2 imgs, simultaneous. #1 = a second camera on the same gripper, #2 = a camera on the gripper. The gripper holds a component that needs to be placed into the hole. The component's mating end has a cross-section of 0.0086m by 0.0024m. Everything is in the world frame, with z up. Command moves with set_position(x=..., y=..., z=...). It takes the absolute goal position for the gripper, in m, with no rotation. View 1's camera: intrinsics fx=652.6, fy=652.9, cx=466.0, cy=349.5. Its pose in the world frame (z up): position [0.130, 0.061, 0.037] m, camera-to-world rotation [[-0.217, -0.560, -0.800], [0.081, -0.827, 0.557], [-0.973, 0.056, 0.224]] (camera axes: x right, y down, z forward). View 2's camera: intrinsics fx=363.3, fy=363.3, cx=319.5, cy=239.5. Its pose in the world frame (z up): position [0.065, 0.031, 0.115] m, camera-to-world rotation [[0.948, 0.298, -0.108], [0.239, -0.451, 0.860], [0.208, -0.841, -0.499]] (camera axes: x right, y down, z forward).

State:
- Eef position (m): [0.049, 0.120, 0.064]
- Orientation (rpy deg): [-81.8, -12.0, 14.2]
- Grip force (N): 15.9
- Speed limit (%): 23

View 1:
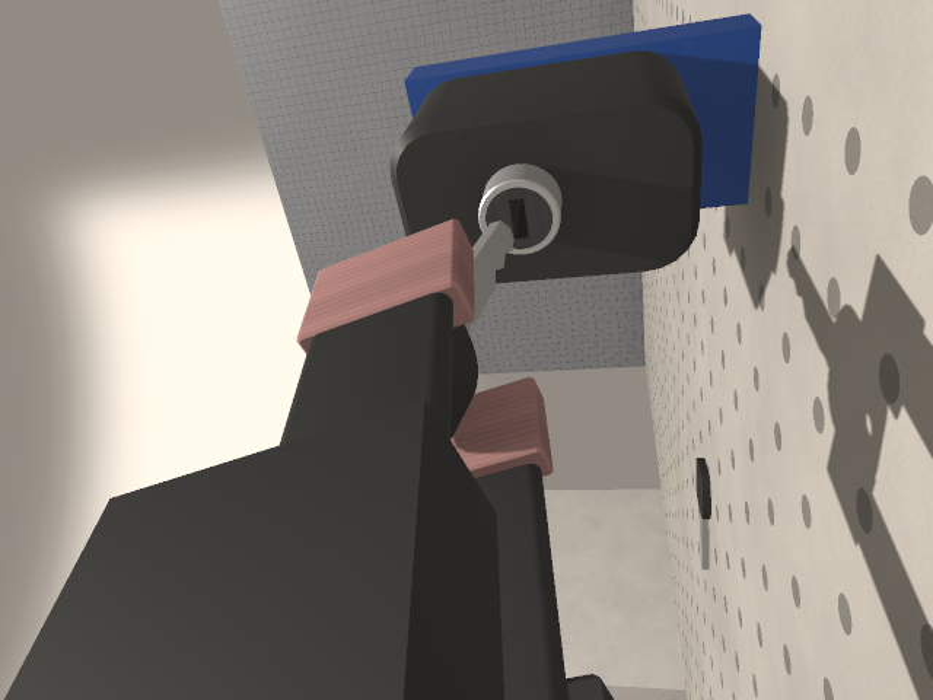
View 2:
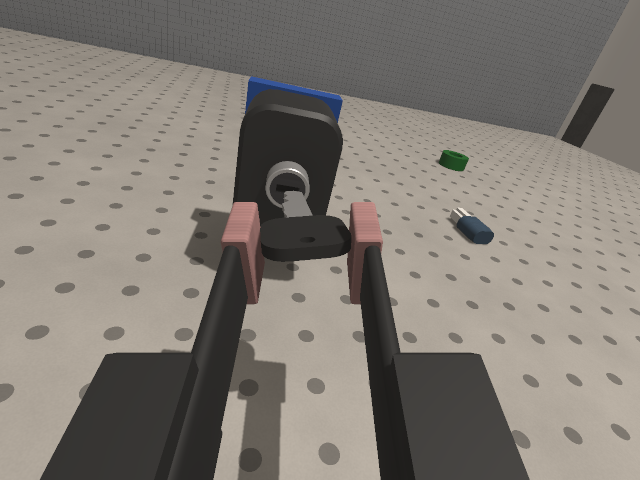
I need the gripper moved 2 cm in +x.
set_position(x=0.069, y=0.120, z=0.064)
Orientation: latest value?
[-81.8, -12.0, 14.2]
